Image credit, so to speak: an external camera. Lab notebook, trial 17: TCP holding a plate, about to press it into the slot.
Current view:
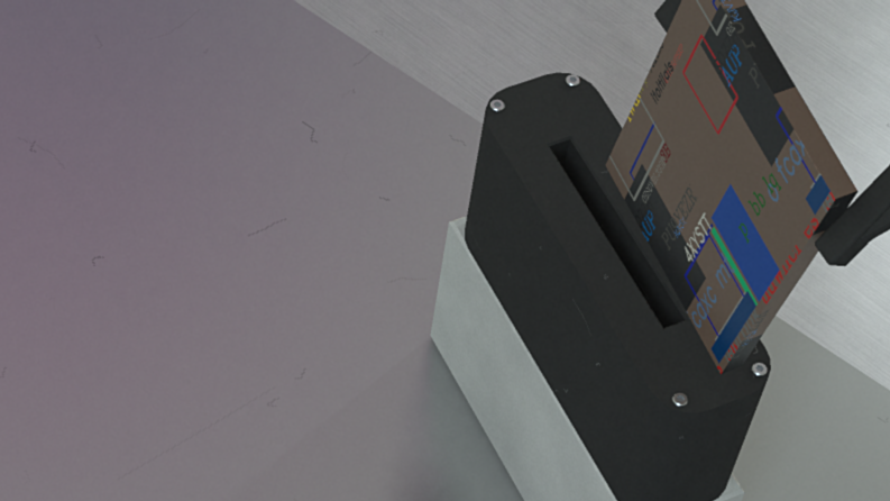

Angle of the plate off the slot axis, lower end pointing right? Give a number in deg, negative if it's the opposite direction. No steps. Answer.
-6
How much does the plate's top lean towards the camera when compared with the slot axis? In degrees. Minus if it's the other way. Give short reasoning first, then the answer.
If it were straight, the plate would be seen about 37° from end-on
It's seen about 31° from end-on
Its top leans 37 - 31 = 6° towards the camera, so its lower end points away from the camera
So: 6
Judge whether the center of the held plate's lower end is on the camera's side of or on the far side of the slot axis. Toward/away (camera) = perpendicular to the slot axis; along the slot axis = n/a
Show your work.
Lower end at (672, 264), slot at (615, 230)
Gap along the axis ≈ 15.7 mm
Pushed straight in, it lands at (662, 297)
Its miss has a component of 52.6 px towards the camera
Scale that way ≈ 2.91 px/mm
Offset = 52.6 / 2.91 = 18.1 mm
So: Camera's side
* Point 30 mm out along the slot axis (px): (633, 164)
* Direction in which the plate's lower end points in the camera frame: [-0.15, 0.43, 0.89]
